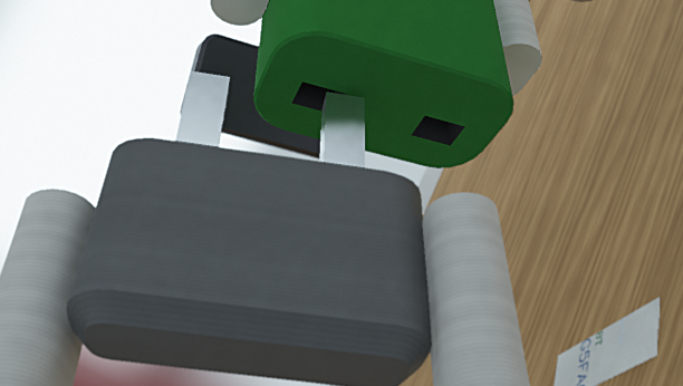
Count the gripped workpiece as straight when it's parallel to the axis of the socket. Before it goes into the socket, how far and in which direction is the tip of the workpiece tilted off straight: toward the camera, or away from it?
2° away from the camera
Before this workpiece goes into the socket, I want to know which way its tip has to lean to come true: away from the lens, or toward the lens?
Toward the lens
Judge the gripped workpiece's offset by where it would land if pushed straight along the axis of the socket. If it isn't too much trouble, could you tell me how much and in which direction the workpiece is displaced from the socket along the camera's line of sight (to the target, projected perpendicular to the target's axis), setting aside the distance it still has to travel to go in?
6.0 mm toward the camera
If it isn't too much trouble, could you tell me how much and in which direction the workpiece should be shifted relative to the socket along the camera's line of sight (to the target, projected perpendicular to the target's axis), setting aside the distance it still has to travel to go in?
6.0 mm away from the camera
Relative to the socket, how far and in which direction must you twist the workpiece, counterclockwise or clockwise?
Twist it 10° clockwise.
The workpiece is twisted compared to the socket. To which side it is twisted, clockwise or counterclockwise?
Counterclockwise
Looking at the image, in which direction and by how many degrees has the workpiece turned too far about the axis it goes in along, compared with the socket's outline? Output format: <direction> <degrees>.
counterclockwise 10
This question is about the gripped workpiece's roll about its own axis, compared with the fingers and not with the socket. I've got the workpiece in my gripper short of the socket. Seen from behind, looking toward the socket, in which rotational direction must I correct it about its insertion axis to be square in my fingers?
Counter-clockwise
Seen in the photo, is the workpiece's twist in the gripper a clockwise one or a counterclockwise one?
It's a clockwise twist.
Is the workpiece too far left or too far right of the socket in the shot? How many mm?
Left, 17.1 mm
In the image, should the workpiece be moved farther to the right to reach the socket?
Yes
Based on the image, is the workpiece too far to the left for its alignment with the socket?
Yes
